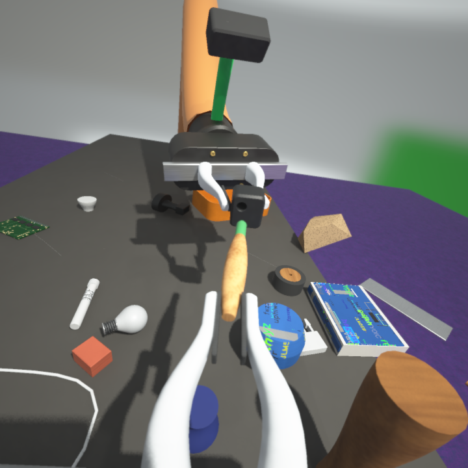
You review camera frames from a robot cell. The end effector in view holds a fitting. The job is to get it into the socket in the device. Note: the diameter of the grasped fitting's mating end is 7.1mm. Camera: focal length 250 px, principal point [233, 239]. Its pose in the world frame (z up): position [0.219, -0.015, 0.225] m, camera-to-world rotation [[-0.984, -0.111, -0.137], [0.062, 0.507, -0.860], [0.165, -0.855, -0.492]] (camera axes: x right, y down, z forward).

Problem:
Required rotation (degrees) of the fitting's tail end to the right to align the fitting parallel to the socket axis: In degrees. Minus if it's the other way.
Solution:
5
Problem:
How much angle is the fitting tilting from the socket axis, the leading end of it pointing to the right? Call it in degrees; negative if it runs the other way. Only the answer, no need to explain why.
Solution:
5
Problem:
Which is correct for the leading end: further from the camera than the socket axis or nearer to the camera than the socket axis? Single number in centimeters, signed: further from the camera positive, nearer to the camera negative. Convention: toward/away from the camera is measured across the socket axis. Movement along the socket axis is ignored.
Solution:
-0.2
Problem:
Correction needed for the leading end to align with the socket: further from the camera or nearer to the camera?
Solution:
further
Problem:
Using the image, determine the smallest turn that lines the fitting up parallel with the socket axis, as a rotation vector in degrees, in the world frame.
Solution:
[-1, 1, 5]
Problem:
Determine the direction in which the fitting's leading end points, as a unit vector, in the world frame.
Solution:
[-0.14, -0.98, 0.15]
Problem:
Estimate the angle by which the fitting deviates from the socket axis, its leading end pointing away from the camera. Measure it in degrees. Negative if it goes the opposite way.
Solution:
2
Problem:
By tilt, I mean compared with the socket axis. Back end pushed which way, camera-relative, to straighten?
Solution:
Away from the camera.
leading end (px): [241, 223]
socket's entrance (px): [241, 206]
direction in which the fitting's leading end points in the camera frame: [0.10, -0.60, 0.79]
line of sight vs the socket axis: 32°
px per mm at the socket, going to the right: 1.3
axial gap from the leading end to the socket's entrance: 2.5 cm
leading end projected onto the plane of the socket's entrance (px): [241, 204]
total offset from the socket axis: 0.2 cm
